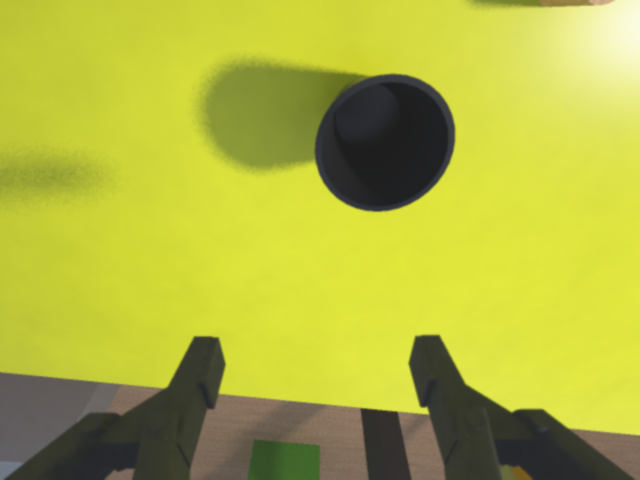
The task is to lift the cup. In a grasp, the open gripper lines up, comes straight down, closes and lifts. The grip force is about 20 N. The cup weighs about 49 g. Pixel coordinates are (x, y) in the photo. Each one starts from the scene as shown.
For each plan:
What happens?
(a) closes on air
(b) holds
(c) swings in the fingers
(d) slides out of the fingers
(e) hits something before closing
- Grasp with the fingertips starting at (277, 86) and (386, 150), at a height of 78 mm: a
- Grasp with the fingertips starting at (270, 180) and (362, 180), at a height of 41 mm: e
